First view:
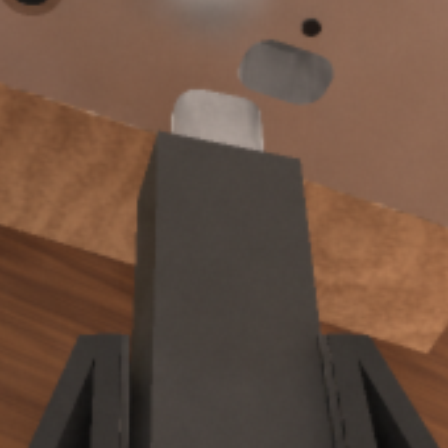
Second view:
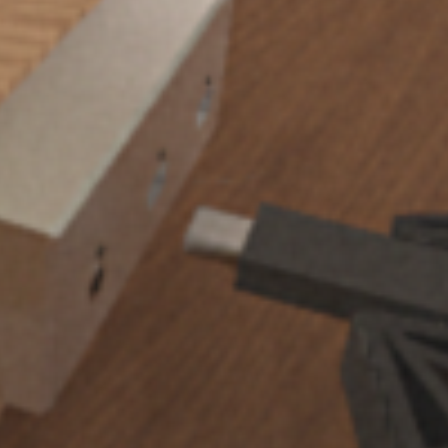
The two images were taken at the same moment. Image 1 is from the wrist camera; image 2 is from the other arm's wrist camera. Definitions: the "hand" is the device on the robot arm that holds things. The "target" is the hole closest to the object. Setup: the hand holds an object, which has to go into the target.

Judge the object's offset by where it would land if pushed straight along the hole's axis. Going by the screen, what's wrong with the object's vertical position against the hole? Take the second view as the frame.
It's low
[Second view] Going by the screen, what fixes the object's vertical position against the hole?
Bring it higher
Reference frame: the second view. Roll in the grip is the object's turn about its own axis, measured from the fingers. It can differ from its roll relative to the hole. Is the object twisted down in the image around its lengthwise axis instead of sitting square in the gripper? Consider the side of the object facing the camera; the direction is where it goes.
no
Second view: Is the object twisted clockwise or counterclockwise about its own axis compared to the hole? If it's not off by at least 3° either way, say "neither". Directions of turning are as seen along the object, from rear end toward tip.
counterclockwise
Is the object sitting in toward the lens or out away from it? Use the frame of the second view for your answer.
in
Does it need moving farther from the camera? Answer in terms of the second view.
Yes.
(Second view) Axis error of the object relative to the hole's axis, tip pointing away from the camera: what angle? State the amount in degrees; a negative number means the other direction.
0
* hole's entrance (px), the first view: [285, 72]
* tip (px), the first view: [215, 114]
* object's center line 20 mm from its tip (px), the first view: [221, 261]
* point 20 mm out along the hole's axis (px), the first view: [301, 204]
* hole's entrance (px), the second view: [157, 184]
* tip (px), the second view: [192, 229]
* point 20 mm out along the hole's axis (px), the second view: [270, 215]
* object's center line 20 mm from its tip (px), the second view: [309, 262]
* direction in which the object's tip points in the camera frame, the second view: [-0.92, -0.23, 0.31]
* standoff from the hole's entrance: 8.8 mm
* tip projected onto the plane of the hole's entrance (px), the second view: [142, 215]
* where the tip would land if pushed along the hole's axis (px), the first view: [213, 61]
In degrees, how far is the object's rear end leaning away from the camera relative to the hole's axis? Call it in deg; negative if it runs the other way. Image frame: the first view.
0
